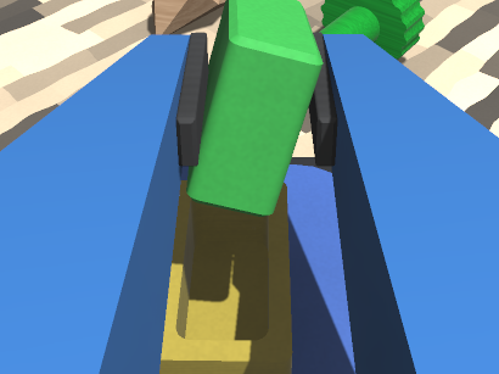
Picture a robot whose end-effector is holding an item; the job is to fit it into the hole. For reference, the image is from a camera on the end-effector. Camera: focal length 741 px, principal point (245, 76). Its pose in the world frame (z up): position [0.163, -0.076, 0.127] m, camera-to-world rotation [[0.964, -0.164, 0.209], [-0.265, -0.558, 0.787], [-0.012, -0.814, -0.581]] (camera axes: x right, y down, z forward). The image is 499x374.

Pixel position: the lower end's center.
(228, 164)
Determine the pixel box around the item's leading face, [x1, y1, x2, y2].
[191, 121, 265, 218]
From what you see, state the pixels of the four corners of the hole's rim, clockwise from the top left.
(191, 193), (268, 193), (269, 340), (174, 339)
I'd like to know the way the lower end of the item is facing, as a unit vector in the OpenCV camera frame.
[-0.27, 0.90, 0.34]
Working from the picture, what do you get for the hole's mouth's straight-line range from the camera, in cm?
11.2 cm
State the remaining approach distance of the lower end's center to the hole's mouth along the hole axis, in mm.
12.0 mm
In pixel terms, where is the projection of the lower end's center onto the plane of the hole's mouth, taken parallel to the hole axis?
(230, 222)
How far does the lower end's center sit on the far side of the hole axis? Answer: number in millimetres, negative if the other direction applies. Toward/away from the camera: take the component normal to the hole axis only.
7.2
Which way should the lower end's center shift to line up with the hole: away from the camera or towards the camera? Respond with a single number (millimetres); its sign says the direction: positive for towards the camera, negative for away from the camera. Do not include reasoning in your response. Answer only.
7.2
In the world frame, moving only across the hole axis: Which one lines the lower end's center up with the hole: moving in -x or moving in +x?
-x
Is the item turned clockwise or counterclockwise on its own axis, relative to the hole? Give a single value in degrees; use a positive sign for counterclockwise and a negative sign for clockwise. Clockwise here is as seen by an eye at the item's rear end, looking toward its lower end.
1
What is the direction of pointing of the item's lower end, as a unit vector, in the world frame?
[-0.33, -0.16, -0.93]
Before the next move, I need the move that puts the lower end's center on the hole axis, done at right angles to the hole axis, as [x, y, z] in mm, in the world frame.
[-2.4, -6.8, 0.0]
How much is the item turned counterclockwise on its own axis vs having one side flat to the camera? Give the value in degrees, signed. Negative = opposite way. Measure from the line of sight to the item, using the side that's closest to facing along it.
8
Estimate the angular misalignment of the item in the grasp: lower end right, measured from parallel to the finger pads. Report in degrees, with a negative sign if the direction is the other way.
-16
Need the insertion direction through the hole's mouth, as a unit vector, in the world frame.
[0.00, 0.00, -1.00]
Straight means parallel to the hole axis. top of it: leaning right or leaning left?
right
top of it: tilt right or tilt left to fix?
left
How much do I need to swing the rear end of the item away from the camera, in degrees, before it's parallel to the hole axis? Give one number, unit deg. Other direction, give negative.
-14
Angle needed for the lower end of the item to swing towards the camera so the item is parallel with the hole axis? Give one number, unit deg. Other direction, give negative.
-14
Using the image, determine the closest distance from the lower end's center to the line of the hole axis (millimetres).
7.2
